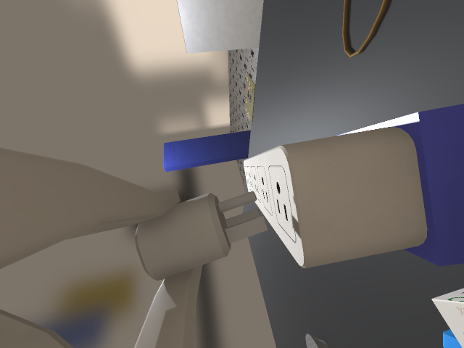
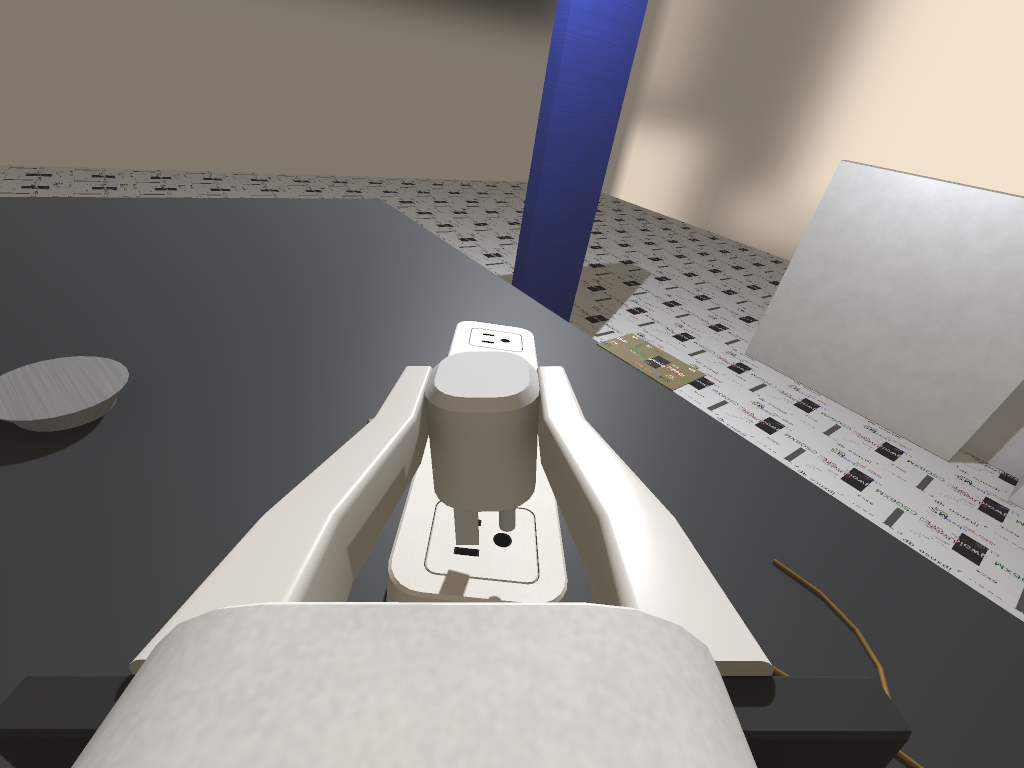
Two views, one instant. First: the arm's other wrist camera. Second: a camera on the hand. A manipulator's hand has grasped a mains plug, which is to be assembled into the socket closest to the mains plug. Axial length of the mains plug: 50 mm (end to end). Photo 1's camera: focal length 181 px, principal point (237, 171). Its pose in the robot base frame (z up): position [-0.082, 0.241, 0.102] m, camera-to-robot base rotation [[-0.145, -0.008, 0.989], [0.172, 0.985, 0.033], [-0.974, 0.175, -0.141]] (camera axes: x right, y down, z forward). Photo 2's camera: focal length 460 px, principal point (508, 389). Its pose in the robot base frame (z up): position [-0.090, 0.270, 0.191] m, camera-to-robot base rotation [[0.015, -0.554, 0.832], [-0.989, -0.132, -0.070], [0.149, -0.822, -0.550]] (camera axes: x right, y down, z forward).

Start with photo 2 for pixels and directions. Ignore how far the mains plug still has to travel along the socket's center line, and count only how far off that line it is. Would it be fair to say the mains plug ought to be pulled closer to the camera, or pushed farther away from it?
pushed
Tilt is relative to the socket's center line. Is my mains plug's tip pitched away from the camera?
Yes.
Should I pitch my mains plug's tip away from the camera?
No.
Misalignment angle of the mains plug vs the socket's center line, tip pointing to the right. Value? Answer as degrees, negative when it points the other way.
8
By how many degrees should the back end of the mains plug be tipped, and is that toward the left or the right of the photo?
8°, toward the right.
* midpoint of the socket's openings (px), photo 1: (280, 199)
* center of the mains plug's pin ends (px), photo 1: (259, 207)
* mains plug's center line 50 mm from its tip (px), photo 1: (153, 244)
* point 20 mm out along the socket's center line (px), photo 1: (240, 206)
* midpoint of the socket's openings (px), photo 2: (484, 537)
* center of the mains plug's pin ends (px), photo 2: (487, 526)
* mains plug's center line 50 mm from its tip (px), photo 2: (483, 373)
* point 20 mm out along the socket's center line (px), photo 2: (492, 488)
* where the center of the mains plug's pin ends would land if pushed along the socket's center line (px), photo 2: (482, 555)
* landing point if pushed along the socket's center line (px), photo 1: (284, 202)
